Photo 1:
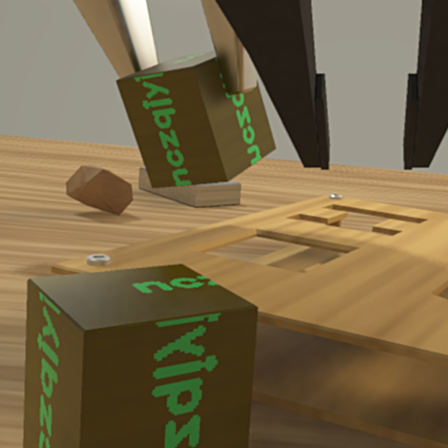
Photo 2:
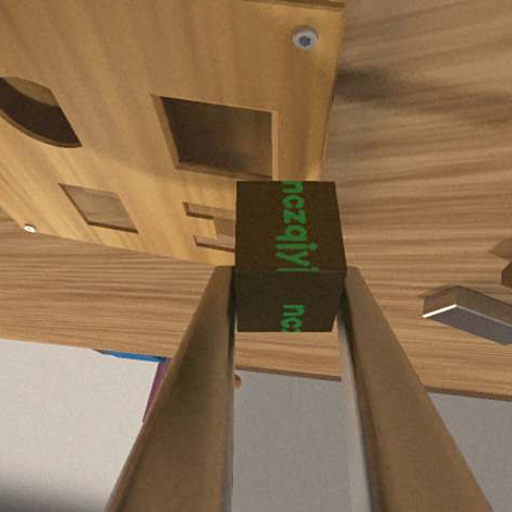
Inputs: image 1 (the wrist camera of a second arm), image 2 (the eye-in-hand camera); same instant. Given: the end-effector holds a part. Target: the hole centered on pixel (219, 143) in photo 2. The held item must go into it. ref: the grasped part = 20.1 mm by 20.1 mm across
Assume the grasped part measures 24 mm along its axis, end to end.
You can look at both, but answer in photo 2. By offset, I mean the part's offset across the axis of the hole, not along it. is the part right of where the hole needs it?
yes
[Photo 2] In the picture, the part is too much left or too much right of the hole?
Too much right
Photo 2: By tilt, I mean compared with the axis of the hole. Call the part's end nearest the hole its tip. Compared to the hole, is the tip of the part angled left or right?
Left.
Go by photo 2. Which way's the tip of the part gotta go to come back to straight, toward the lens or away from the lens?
Toward
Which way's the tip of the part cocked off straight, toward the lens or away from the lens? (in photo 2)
Away
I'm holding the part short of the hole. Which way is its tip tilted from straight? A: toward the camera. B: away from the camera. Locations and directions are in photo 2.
B
